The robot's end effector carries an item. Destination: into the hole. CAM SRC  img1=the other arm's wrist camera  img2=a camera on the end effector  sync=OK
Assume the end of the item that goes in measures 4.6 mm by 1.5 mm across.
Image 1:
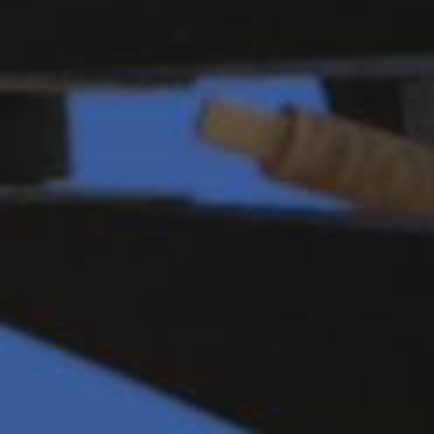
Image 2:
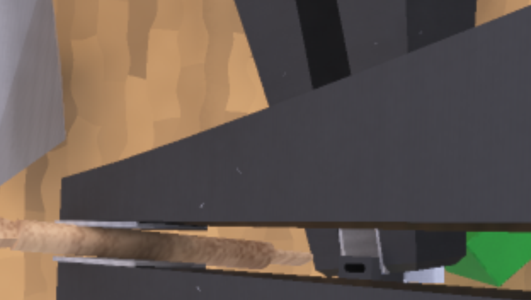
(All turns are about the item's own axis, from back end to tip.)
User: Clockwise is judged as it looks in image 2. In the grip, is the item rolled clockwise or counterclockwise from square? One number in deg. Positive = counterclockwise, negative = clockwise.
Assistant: 20

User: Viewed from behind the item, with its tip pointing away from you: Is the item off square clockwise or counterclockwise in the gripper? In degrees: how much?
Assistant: Counterclockwise, 20°

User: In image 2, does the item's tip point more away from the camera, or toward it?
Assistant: Away
